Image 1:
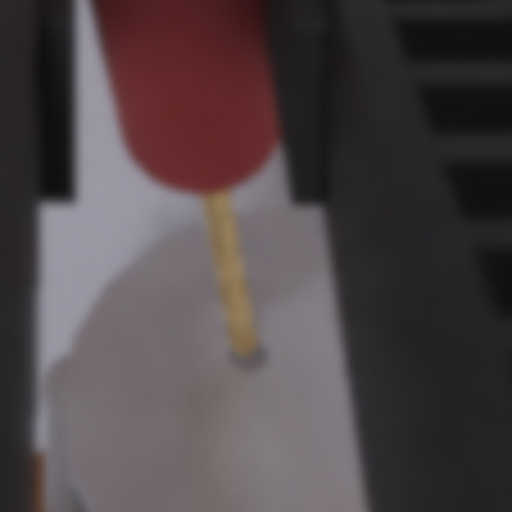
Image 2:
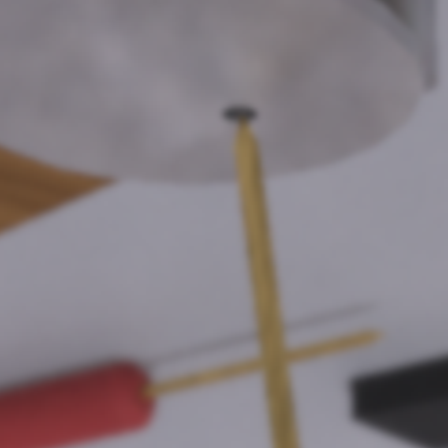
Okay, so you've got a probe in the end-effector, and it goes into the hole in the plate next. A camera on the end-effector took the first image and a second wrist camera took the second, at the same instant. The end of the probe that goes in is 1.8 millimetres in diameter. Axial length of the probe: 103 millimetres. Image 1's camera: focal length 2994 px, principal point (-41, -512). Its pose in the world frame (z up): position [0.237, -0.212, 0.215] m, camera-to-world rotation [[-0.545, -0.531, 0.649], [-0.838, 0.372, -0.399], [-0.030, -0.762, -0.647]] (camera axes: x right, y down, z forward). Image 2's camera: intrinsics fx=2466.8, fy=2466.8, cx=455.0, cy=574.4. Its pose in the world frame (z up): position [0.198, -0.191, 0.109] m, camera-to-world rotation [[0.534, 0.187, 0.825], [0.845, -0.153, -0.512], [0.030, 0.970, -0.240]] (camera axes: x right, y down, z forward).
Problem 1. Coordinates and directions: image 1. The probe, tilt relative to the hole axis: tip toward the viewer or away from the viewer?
Away
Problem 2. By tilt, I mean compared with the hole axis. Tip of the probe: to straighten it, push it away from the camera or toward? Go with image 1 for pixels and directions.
Toward
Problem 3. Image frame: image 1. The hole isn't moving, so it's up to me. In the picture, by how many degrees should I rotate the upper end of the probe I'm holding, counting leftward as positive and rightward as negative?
-5°
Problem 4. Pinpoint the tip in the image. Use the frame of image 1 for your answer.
(246, 355)
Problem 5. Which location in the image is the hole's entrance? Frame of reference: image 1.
(248, 355)
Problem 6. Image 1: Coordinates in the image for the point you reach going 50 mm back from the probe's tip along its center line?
(188, 51)
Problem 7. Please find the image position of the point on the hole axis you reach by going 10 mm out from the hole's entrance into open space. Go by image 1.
(253, 271)
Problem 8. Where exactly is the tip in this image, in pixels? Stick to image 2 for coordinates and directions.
(242, 116)
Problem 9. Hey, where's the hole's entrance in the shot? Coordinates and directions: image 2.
(239, 114)
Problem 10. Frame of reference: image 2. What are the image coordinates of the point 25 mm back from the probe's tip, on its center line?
(281, 413)
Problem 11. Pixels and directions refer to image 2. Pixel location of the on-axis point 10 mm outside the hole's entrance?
(241, 246)
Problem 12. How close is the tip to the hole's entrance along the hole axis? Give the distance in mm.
0.2 mm
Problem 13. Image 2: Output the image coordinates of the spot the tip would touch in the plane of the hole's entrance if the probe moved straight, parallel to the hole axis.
(242, 113)
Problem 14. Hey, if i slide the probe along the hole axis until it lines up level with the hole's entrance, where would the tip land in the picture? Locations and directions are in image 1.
(245, 356)
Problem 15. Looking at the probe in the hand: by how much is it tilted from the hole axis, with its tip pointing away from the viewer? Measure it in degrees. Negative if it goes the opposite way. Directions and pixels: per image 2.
+14
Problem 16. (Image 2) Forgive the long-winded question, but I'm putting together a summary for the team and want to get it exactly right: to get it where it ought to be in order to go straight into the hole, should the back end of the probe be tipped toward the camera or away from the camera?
Away
